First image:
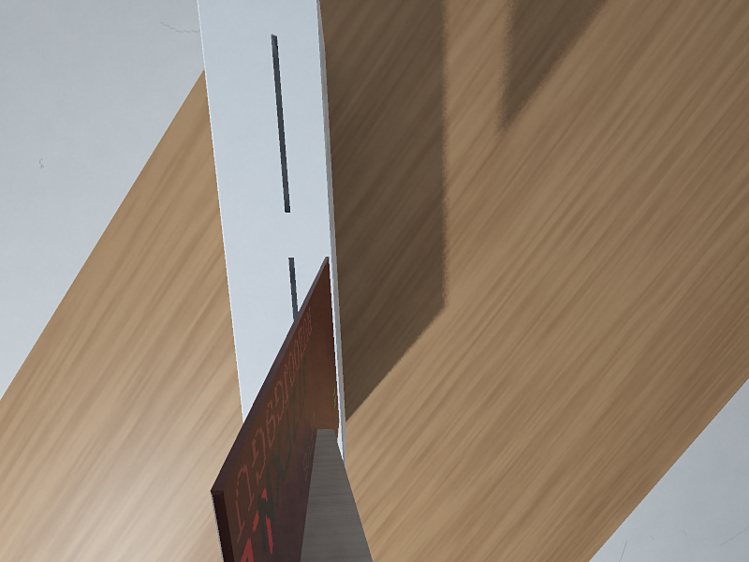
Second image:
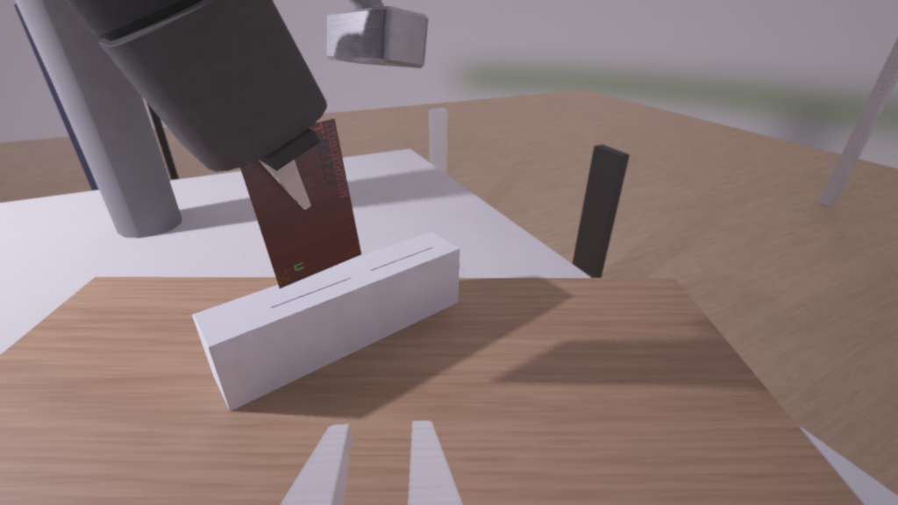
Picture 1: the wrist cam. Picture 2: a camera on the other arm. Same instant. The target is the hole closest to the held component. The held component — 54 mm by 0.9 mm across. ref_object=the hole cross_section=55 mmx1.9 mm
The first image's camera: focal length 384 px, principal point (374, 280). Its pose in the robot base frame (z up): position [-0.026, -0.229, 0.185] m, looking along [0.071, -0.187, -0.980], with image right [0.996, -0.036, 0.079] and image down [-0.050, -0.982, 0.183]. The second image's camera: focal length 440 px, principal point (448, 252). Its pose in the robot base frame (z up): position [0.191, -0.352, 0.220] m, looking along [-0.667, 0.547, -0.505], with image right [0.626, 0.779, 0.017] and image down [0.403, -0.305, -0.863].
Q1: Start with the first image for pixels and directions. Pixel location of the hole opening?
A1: (297, 333)

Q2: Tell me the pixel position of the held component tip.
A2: (332, 343)

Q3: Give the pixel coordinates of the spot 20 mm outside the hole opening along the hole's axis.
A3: (289, 353)

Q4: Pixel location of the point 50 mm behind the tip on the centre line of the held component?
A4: (311, 458)

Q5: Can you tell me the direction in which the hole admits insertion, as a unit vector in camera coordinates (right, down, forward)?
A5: [-0.08, -0.18, 0.98]

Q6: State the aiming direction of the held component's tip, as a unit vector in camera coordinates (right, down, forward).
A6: [-0.03, -0.25, 0.97]

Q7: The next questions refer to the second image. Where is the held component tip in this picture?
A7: (322, 270)

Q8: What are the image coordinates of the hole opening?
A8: (313, 292)

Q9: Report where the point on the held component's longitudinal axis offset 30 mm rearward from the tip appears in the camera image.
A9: (311, 227)

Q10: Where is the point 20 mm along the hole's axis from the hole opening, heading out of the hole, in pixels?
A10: (308, 266)

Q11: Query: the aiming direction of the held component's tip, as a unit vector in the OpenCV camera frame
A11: [0.07, 0.86, 0.51]

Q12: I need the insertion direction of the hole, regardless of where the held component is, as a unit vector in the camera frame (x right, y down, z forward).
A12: [-0.02, 0.86, 0.51]

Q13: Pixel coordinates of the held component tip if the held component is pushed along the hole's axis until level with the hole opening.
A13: (327, 300)

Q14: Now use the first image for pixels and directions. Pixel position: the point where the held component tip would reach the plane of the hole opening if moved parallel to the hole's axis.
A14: (334, 322)

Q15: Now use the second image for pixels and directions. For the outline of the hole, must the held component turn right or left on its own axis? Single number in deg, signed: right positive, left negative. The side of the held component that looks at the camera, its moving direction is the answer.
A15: 0

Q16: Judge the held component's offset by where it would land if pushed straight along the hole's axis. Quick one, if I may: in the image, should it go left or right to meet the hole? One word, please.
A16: left

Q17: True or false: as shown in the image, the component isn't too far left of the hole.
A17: True

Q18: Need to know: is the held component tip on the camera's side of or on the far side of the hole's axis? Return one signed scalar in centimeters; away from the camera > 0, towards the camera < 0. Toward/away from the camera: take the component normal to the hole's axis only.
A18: -1.18

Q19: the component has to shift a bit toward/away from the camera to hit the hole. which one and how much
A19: away, 11.8 mm

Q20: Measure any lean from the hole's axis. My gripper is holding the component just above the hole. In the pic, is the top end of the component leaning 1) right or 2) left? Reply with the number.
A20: 2

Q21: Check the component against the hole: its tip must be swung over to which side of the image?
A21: Left

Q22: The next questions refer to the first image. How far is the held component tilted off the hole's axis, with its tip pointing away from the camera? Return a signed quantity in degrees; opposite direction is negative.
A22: -5

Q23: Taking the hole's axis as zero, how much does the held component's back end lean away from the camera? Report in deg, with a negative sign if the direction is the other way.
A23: +5
